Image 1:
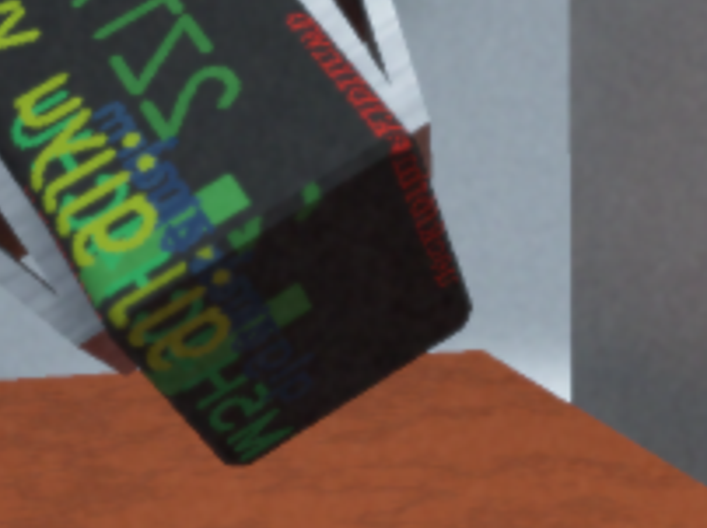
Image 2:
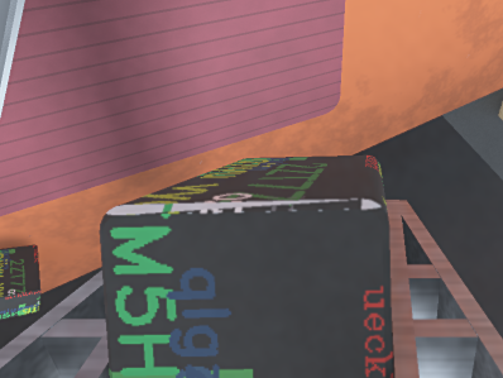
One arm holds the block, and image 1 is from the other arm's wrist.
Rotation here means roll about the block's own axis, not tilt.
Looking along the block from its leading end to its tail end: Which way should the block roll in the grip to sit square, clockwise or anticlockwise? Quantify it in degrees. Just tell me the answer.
Anticlockwise, 1 deg
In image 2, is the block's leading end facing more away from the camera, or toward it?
Away
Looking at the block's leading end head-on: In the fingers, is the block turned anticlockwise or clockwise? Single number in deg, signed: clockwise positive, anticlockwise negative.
1
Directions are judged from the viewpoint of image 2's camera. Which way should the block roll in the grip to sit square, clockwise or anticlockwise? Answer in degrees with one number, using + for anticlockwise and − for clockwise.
-1
